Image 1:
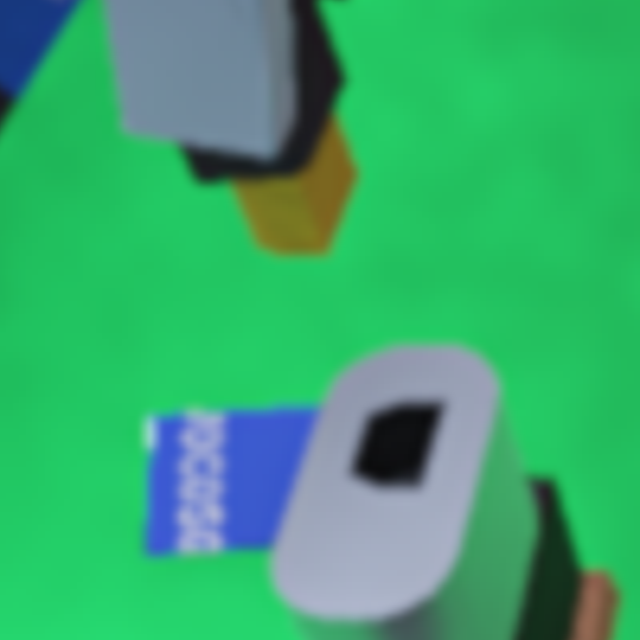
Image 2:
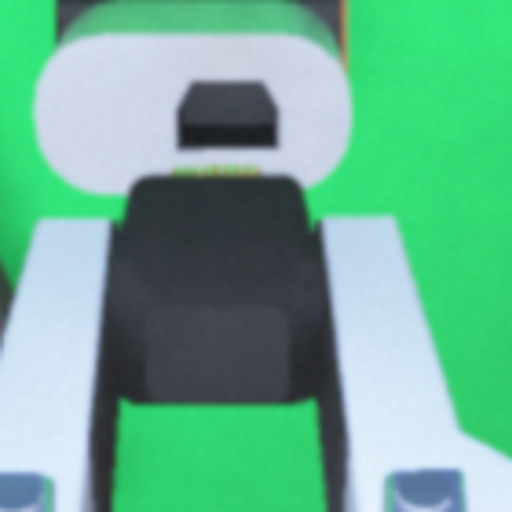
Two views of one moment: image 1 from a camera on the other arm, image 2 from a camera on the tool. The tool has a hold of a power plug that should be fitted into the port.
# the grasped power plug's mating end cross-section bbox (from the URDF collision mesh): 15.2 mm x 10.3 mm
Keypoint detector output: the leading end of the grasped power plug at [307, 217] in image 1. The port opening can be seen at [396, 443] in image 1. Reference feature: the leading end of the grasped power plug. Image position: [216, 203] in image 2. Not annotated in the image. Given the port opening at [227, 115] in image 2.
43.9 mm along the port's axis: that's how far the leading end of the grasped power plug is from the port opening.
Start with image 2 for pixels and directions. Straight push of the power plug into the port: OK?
Not yet. Tilt the power plug's back end 3° away from the camera, pivoting on its tip. Move the power plug 1 mm right. Then slide it straight in.

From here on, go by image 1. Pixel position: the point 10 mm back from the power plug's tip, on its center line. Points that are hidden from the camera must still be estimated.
[282, 156]

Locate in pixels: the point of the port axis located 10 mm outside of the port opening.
[378, 395]

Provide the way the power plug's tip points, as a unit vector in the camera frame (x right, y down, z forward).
[0.21, 0.74, 0.64]

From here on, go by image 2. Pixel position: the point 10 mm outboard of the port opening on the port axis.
[226, 133]

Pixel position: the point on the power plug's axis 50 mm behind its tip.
[217, 350]

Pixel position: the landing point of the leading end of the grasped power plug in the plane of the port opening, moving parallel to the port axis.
[221, 113]

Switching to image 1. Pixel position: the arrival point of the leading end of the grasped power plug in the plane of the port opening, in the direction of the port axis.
[391, 449]
